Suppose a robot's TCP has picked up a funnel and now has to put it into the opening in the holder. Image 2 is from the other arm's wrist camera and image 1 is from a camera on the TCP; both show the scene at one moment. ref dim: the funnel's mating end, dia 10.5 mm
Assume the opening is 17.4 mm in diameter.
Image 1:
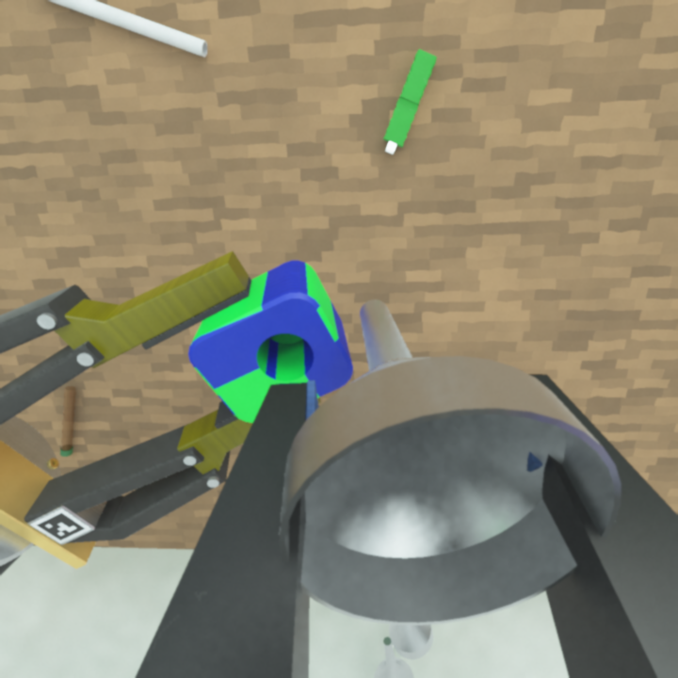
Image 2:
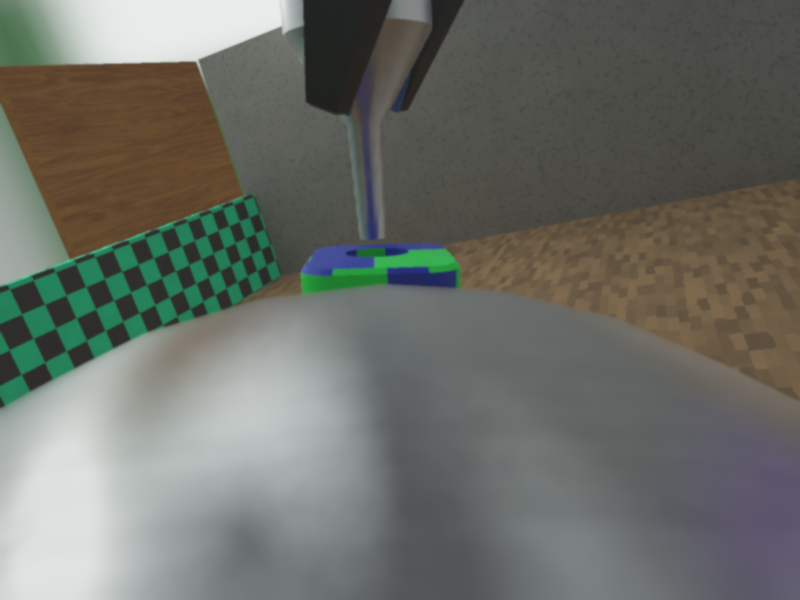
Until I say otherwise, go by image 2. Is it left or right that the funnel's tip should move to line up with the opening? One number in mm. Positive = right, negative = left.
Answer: +1.1

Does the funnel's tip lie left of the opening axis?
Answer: Yes

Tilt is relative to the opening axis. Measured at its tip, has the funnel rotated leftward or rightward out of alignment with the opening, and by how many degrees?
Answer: Rightward, 2°

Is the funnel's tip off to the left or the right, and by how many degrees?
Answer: The right, 2°

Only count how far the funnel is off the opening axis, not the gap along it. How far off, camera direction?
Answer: 30.3 mm too far from the camera.

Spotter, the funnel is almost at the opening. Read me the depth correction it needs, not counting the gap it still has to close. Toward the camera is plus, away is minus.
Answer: +30.3 mm

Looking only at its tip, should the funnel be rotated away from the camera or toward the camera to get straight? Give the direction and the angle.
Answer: Toward the camera, 2°

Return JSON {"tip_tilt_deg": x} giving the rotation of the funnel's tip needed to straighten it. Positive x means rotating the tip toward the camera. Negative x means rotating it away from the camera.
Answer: {"tip_tilt_deg": 2}
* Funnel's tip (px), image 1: x=373, y=312
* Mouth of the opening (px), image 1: x=285, y=358
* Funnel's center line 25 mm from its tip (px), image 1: x=388, y=357
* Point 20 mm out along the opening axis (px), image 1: x=283, y=399
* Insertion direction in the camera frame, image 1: [-0.10, -0.49, 0.86]
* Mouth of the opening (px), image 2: x=377, y=252
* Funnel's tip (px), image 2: x=372, y=237
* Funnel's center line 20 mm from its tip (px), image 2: x=368, y=172
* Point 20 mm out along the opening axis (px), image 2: x=374, y=175
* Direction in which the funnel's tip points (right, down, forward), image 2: [0.06, 0.96, 0.26]
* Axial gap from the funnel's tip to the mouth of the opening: 0.4 mm
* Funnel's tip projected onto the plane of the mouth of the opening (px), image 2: x=373, y=238
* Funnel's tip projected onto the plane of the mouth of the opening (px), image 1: x=373, y=312

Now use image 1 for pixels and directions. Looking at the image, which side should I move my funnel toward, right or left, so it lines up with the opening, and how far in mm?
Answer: Left, 28.4 mm

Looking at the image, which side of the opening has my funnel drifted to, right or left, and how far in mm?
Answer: Right, 28.4 mm

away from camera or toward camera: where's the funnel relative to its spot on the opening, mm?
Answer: toward camera, 10.7 mm

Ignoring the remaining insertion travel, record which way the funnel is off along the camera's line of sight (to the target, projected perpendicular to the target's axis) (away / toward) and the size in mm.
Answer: Toward, 10.7 mm
